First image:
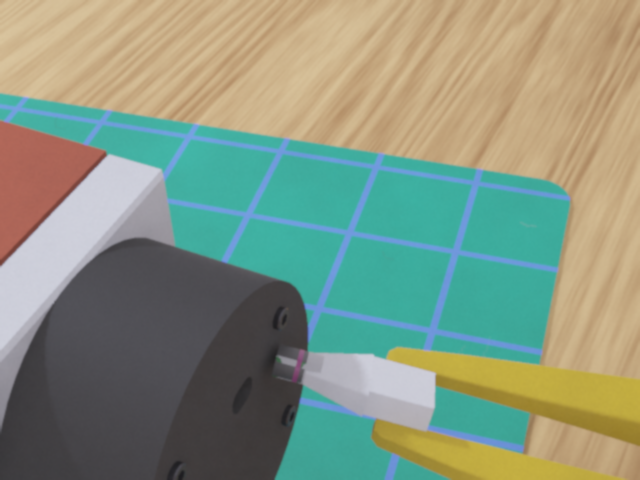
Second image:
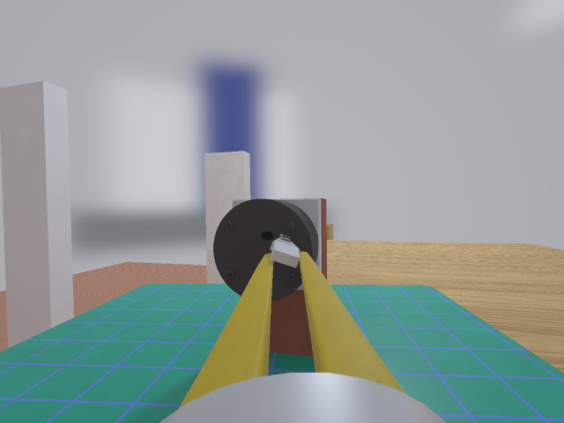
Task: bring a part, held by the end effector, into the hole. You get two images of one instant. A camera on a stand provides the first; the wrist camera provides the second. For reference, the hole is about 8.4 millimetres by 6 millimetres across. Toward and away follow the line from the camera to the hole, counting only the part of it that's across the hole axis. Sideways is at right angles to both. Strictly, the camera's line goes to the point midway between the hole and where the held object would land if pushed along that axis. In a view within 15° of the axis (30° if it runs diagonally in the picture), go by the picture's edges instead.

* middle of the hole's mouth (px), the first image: (242, 395)
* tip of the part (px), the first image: (275, 359)
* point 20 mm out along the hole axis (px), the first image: (332, 427)
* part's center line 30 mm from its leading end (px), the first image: (413, 396)
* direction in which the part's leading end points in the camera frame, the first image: [-0.97, -0.26, 0.01]
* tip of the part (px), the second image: (284, 238)
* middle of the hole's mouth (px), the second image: (266, 235)
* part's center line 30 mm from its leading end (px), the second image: (285, 256)
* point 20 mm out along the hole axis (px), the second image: (257, 239)
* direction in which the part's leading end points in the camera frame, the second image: [-0.03, -0.24, 0.97]
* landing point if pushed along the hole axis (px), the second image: (285, 238)
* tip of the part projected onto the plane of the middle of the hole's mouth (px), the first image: (270, 358)
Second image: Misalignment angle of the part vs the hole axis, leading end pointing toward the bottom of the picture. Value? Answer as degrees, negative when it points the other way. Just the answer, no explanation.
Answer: -17
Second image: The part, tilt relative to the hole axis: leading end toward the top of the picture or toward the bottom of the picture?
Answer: up
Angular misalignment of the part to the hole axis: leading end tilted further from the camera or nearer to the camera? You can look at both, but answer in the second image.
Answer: further
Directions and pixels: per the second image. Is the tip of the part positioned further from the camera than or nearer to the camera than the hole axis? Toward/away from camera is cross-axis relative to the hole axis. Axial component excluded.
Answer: nearer
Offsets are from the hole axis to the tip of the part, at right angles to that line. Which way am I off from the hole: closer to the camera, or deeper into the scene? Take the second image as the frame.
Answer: Closer to the camera.
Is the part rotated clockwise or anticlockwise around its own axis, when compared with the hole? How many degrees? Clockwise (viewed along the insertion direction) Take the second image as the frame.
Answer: clockwise, 22°
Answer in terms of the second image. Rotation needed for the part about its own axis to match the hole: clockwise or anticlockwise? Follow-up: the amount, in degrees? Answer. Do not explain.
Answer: anticlockwise, 22°
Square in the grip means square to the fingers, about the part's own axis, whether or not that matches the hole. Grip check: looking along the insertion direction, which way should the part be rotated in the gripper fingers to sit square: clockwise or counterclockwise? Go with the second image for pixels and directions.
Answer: Counterclockwise
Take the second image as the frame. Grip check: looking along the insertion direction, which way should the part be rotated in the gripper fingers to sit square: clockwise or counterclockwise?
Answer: Counterclockwise
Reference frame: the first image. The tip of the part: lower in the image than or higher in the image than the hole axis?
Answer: higher
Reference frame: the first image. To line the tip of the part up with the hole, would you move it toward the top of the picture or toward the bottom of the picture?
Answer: down
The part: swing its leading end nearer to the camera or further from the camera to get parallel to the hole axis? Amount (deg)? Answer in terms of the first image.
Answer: further, 18°
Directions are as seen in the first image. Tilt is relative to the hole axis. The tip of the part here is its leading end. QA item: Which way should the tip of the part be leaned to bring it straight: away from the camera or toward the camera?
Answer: The tip should be leaned 18° away from the camera.
